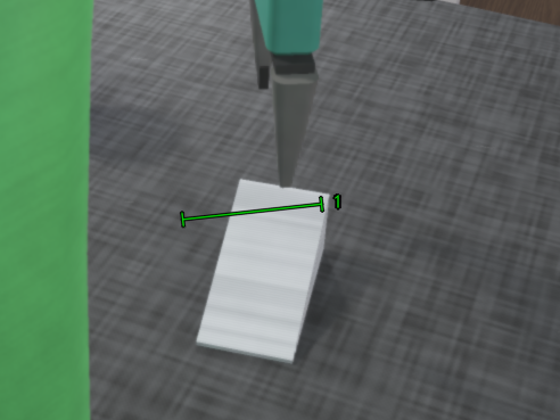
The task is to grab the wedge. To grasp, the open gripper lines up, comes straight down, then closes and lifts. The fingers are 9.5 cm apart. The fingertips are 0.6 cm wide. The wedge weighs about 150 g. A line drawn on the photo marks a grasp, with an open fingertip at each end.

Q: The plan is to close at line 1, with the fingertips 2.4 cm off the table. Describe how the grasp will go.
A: It slips out as the fingers close.
